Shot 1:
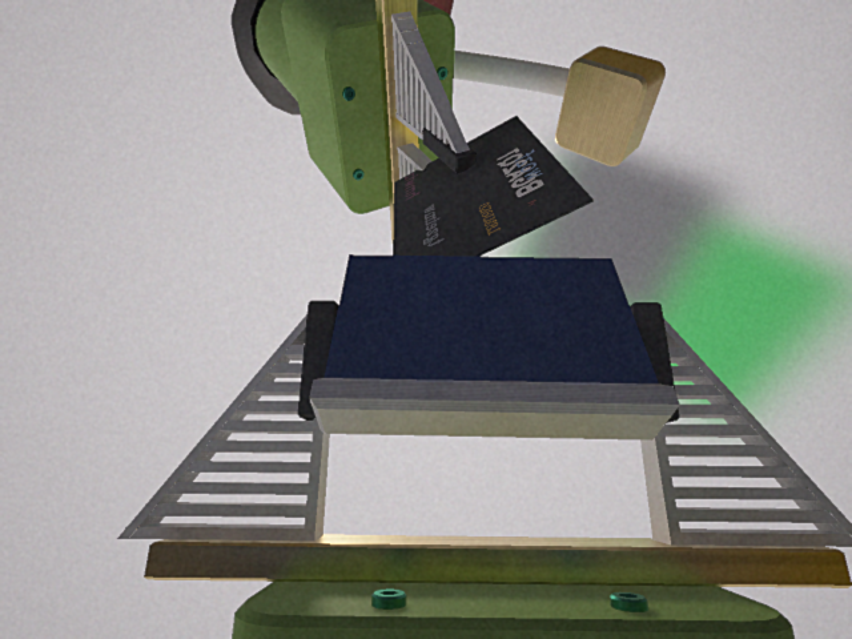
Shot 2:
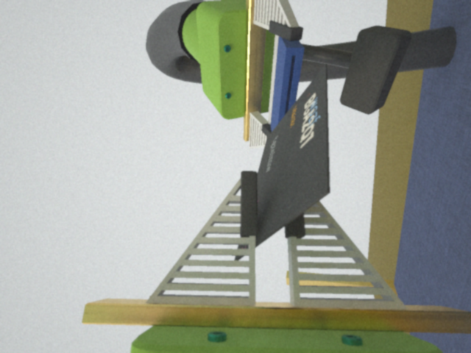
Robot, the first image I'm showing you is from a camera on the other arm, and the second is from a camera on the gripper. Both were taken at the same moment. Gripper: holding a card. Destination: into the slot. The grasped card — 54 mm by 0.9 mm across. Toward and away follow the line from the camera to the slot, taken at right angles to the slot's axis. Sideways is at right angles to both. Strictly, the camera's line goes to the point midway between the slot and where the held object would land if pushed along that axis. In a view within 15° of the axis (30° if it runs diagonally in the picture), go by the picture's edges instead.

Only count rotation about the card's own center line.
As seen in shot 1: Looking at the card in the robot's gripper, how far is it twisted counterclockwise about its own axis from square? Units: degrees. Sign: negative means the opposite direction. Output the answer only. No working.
27.4

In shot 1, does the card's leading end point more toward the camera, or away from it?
Toward

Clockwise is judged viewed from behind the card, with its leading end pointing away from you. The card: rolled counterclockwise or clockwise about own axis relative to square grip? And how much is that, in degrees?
Clockwise, 27.4°

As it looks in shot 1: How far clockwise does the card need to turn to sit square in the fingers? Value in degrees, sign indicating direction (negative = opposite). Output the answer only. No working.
27.4

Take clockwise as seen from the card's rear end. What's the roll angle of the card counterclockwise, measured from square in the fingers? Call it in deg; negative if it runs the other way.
-27.4
